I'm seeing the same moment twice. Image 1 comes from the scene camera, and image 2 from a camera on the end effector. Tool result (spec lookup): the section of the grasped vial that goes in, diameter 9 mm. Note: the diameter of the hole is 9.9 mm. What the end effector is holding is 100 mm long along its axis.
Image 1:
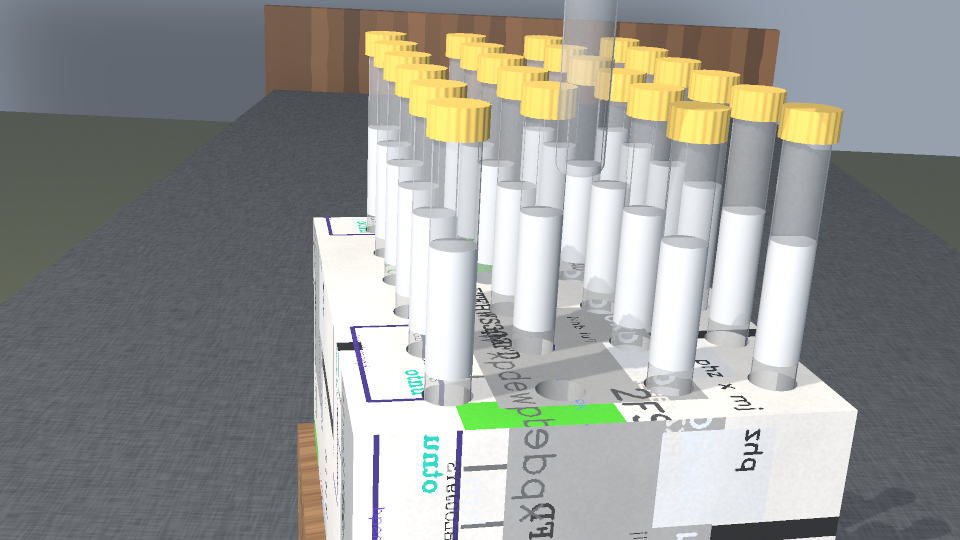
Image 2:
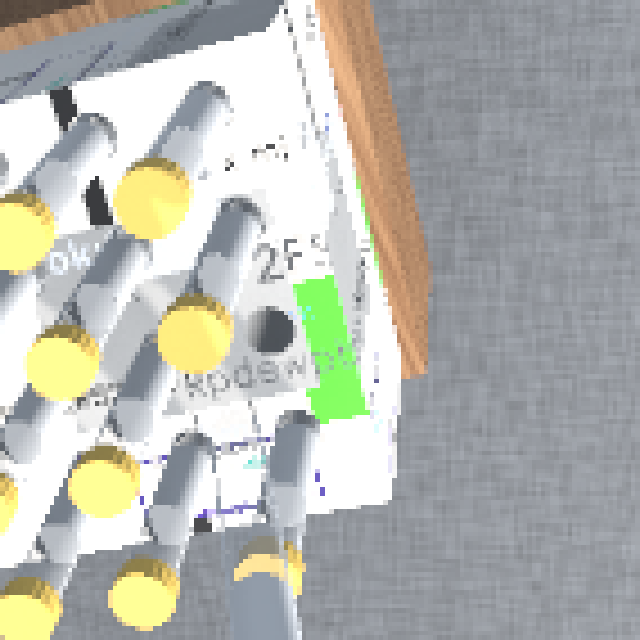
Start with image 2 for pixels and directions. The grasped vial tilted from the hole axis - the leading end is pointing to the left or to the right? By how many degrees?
11° left
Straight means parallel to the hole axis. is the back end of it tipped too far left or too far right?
right
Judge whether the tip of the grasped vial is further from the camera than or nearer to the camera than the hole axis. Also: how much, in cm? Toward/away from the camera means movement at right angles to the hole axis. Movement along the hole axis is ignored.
0.01 cm nearer
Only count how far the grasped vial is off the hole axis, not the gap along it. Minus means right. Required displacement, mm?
-1.0 mm
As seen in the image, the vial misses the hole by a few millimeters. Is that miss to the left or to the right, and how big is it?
To the left, 1.0 mm
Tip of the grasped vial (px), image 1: [579, 168]
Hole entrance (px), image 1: [560, 390]
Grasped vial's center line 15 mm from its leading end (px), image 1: [585, 89]
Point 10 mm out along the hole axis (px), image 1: [564, 342]
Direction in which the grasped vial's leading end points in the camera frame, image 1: [-0.02, 0.87, 0.50]
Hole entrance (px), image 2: [269, 331]
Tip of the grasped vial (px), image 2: [234, 431]
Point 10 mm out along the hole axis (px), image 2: [263, 351]
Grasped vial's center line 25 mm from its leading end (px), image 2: [246, 507]
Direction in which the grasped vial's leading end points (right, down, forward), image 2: [-0.02, -0.48, 0.88]
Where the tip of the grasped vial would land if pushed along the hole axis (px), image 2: [264, 329]
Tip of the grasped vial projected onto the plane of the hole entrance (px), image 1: [562, 388]
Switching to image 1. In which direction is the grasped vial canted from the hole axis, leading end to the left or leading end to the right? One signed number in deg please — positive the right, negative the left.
0
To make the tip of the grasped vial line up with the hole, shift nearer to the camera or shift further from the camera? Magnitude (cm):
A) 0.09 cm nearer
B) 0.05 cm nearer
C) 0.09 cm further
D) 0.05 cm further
A
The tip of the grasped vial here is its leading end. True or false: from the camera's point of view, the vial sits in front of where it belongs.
False
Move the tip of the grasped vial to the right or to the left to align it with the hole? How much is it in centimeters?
0.03 cm left
